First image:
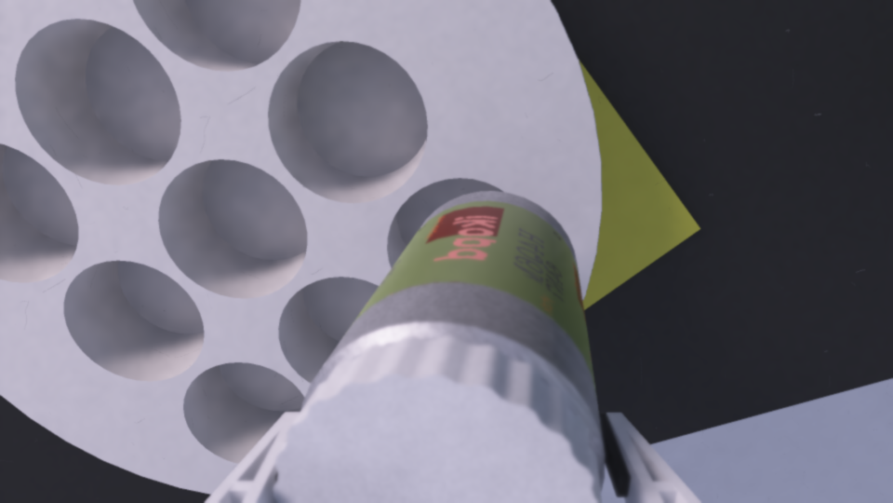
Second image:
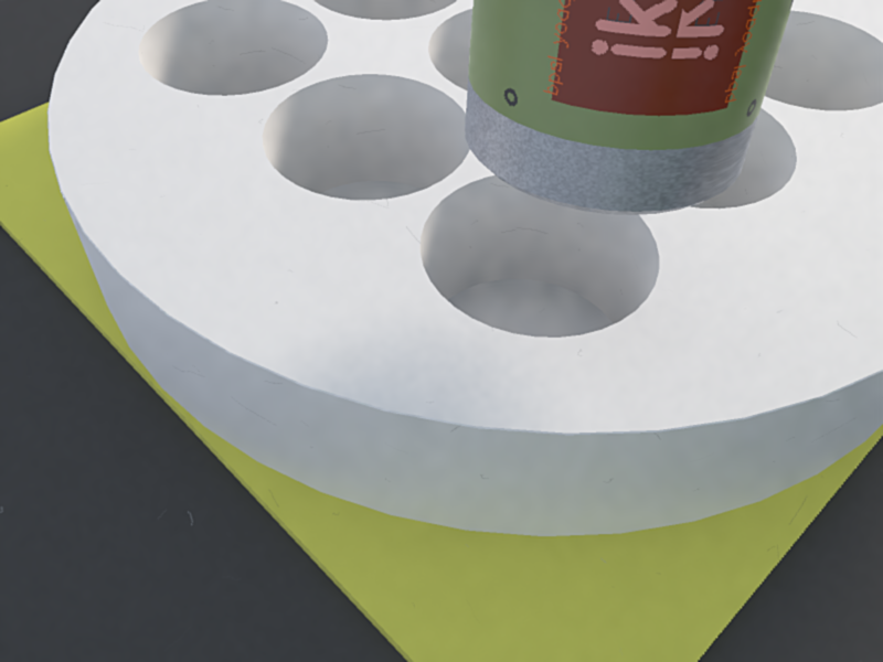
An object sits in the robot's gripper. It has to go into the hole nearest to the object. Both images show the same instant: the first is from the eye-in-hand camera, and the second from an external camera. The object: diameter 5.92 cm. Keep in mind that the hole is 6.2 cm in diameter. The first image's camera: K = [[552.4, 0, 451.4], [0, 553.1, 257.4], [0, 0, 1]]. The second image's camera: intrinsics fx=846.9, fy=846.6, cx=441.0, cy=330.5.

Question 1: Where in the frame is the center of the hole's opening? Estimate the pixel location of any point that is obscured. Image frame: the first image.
x=459, y=249

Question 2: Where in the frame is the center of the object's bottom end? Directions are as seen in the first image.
x=491, y=271

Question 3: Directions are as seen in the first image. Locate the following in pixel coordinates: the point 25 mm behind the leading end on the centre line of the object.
x=484, y=301

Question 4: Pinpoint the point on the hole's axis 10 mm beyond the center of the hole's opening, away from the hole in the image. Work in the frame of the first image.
x=460, y=258

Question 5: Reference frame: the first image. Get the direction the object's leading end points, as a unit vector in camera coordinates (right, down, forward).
[0.16, -0.35, 0.92]

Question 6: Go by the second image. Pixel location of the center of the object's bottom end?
x=600, y=146

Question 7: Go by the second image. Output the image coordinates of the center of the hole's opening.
x=539, y=246

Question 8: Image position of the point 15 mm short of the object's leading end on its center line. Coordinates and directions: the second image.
x=612, y=80

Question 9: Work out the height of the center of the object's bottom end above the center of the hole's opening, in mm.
39.6 mm

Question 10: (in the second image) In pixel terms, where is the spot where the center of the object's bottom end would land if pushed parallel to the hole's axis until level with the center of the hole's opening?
x=574, y=275

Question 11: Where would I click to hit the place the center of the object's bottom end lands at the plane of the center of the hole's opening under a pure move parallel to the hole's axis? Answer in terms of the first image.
x=485, y=232

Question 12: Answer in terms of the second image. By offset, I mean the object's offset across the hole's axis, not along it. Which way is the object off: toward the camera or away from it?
Toward the camera, 8.3 mm.

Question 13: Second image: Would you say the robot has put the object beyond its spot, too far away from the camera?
No

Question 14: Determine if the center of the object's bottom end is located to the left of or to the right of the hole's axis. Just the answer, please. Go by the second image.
Right

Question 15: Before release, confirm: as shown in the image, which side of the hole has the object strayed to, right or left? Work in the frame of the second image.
Right

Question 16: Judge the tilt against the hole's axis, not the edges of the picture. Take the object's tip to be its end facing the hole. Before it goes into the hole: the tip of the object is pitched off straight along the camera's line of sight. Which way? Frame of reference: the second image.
Toward the lens
